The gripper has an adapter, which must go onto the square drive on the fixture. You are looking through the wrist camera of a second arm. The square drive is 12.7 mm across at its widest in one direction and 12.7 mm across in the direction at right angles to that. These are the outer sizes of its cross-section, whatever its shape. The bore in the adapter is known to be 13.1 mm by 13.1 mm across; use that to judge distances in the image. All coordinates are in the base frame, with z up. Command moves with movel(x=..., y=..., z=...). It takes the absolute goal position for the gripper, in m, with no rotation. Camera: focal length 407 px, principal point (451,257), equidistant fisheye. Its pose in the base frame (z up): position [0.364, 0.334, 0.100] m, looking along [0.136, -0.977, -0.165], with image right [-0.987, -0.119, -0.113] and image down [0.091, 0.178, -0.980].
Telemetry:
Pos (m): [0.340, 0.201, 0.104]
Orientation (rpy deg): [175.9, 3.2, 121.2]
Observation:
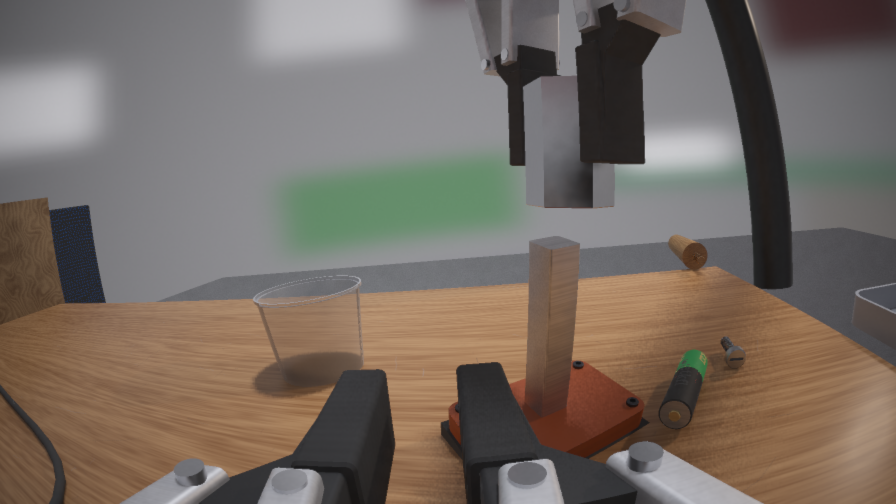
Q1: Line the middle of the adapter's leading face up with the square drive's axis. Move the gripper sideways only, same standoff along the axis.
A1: movel(x=0.345, y=0.202, z=0.104)
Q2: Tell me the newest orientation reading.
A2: [175.9, 3.2, 121.2]
